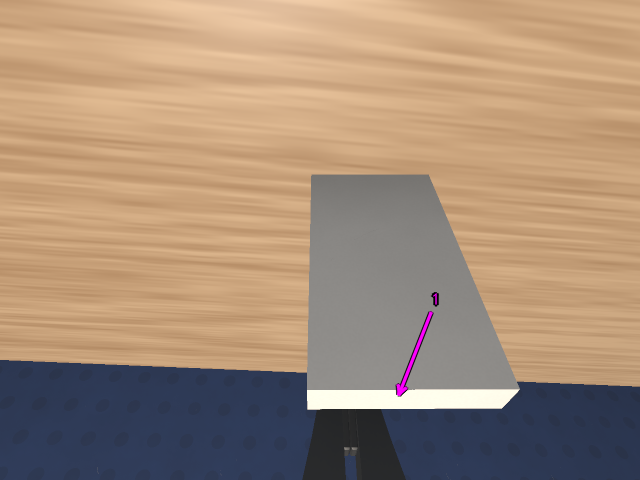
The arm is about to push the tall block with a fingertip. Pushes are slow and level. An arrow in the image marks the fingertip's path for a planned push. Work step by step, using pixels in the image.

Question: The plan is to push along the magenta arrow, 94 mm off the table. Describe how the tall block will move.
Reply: Center of mass: (383, 262)
Path: (430, 312) to (399, 394)
The push is 94 mm up, and the edge of the base is 6 mm past the center of mass.
Tipping takes table friction over about 0.1, and most tables have more.
Answer: It starts to tip over.
